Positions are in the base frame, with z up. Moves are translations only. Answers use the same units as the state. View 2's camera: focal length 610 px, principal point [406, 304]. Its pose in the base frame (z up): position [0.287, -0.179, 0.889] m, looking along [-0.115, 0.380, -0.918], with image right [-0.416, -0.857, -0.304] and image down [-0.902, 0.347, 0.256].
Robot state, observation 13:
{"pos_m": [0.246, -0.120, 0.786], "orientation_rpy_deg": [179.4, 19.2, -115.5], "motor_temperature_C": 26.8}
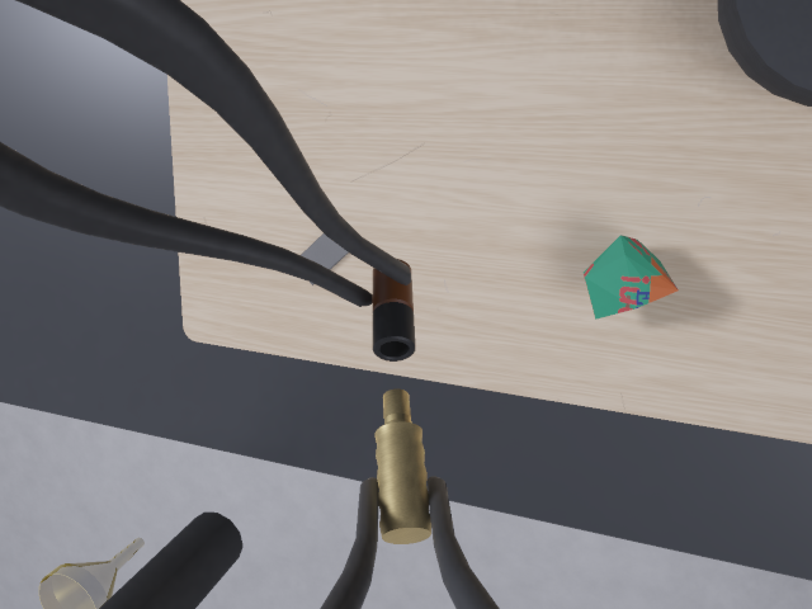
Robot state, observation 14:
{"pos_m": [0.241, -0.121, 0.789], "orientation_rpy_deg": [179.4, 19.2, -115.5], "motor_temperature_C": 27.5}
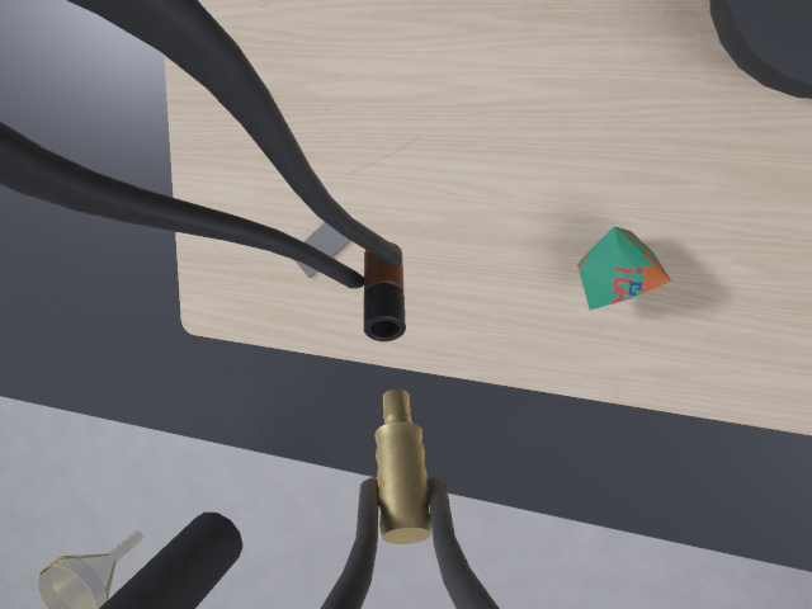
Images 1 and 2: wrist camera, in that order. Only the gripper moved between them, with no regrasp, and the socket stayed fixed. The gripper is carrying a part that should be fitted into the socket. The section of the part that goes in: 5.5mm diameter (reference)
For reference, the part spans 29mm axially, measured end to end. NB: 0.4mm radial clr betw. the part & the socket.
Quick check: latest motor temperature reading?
27.5 C
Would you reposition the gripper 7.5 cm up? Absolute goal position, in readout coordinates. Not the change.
[0.241, -0.121, 0.864]
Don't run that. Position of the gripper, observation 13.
[0.246, -0.120, 0.786]
